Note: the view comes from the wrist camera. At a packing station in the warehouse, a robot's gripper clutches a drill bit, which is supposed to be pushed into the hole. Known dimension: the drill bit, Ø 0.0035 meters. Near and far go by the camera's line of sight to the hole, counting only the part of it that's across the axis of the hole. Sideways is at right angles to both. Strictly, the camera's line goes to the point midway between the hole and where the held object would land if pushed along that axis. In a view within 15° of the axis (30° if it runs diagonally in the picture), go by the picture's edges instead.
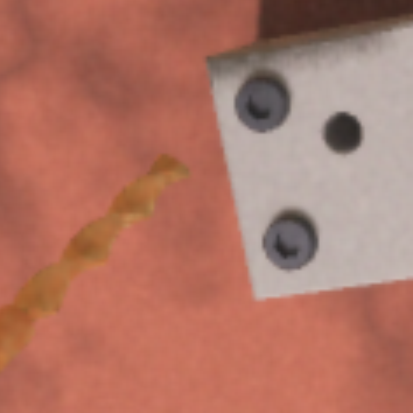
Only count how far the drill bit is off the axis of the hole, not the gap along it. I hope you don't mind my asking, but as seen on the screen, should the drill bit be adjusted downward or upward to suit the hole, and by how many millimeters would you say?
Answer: Downward, 3.8 mm
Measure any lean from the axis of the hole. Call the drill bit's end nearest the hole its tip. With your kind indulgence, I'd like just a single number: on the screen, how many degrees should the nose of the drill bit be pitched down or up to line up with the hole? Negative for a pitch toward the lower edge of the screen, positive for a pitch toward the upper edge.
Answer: -12°
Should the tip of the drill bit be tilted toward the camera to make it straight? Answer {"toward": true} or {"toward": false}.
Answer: {"toward": false}
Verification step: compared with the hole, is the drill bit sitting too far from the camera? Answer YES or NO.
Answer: YES
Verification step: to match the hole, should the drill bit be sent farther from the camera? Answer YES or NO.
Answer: NO
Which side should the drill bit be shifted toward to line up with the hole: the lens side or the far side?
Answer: the lens side
